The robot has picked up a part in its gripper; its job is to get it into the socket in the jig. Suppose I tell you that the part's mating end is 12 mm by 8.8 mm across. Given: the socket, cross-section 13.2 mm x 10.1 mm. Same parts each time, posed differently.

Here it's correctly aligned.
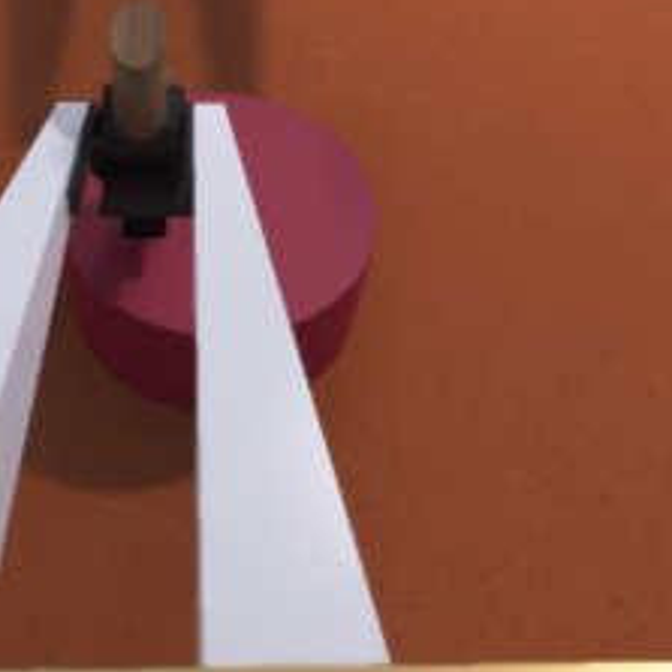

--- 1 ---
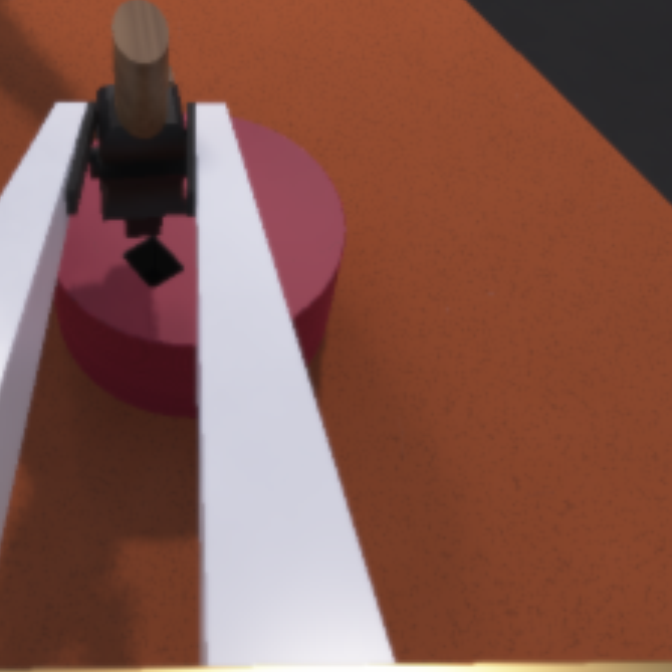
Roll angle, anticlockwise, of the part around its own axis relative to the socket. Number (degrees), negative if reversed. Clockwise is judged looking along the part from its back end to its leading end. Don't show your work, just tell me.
-29.9
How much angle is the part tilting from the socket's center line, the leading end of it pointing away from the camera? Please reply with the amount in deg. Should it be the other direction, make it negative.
-1.8
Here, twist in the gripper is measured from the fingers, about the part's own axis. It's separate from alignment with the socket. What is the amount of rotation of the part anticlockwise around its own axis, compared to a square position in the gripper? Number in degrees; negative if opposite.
7.5
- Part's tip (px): (141,219)

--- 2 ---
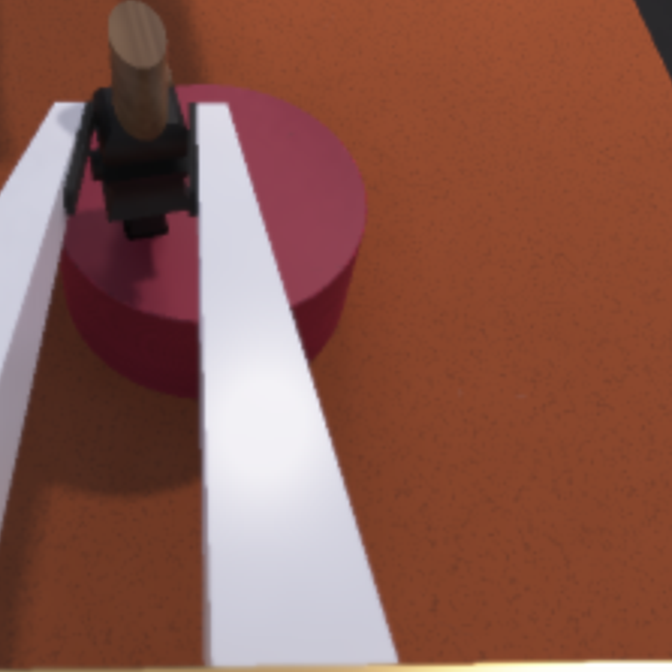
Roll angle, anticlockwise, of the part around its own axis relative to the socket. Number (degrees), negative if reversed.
0.0
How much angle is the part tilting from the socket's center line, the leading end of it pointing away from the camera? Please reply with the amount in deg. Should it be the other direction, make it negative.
-0.4
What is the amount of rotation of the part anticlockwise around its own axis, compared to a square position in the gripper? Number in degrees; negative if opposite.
11.8
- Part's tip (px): (144,215)

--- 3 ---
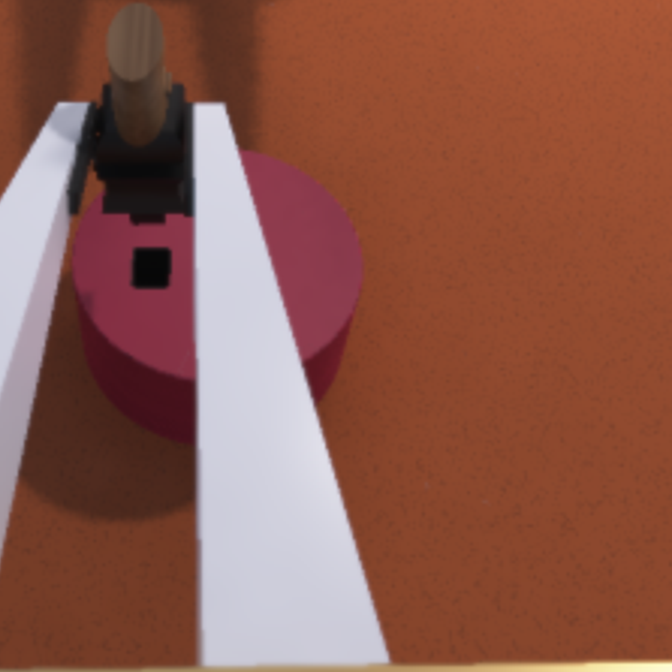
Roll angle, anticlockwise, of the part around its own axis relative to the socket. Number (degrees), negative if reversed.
0.1
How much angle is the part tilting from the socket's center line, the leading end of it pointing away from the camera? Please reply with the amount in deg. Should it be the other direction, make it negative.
5.1
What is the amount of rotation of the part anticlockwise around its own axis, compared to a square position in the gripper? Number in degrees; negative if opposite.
0.1
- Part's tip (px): (149,206)

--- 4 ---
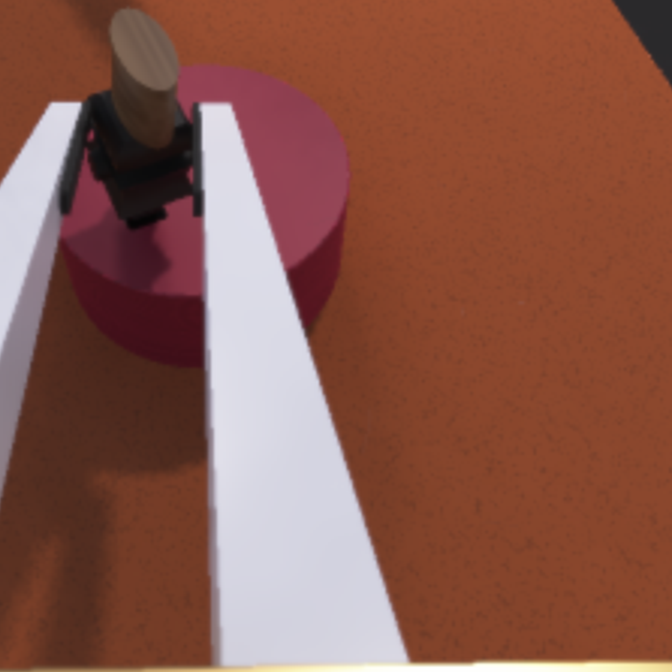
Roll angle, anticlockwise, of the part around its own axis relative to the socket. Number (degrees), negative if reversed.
2.2
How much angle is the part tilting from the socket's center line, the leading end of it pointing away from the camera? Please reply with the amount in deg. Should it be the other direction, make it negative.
9.1
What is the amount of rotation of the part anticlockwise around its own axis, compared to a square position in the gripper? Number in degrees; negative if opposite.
24.3
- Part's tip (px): (139,197)

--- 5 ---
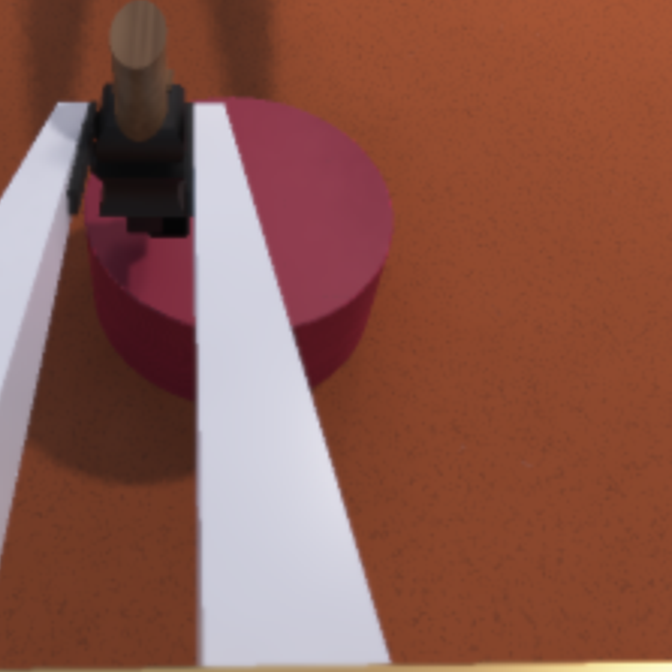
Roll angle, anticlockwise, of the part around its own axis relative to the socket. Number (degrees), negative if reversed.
0.0
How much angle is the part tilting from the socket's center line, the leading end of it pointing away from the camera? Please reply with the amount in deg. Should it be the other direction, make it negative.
0.0
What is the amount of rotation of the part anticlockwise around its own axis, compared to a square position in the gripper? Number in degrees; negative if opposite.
0.0
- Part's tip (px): (145,215)

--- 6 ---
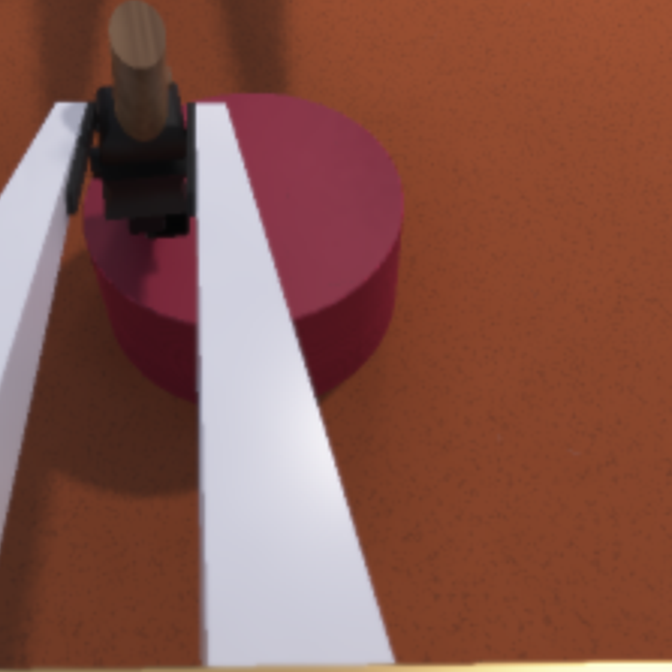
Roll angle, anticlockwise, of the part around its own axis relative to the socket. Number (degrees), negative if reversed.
8.2
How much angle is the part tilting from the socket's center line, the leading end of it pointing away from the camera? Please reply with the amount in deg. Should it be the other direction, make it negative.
3.9
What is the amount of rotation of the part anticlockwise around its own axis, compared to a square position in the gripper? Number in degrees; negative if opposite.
8.2
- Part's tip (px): (145,215)
